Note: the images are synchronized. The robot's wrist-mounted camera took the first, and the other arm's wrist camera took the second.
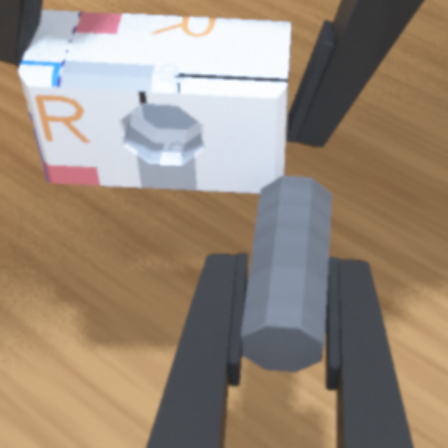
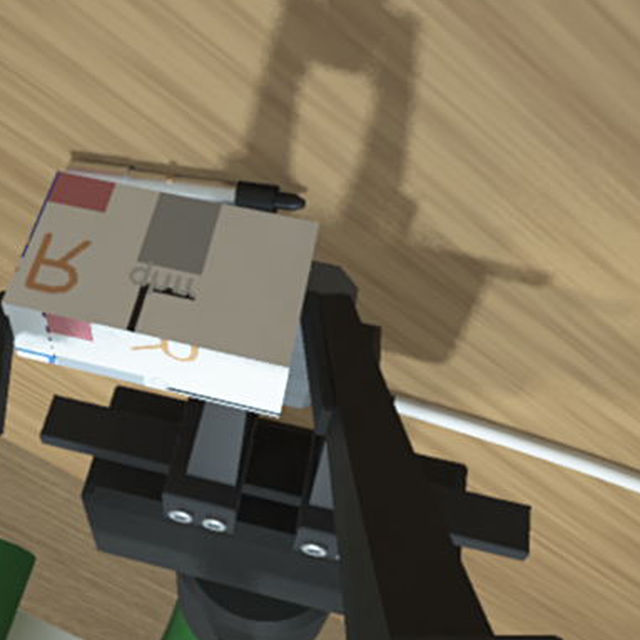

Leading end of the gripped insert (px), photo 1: (295, 200)
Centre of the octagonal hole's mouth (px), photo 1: (162, 135)
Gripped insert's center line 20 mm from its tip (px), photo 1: (287, 288)
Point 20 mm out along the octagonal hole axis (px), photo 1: (144, 226)
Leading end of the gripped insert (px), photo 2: (319, 291)
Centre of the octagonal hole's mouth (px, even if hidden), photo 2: (168, 332)
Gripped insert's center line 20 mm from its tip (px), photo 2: (302, 348)
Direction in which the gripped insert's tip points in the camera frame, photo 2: [0.01, -0.58, -0.82]
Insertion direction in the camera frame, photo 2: [-0.03, -0.56, -0.82]
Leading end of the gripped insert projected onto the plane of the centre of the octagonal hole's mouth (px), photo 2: (319, 290)
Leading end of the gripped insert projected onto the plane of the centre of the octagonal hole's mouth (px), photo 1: (295, 198)
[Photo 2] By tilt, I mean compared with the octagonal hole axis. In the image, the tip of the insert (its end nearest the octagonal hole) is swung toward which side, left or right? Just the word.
right
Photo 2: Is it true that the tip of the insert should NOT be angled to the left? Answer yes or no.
no
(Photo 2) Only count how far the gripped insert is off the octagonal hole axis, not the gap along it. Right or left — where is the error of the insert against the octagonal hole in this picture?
Right
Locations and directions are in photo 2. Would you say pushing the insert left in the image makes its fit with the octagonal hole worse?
No
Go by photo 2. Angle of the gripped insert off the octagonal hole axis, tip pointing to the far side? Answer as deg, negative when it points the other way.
1
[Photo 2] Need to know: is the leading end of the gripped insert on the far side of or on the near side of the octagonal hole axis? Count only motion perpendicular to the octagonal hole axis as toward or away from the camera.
Far side
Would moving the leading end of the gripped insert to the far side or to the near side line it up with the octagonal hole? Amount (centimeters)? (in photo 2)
1.14 cm to the near side
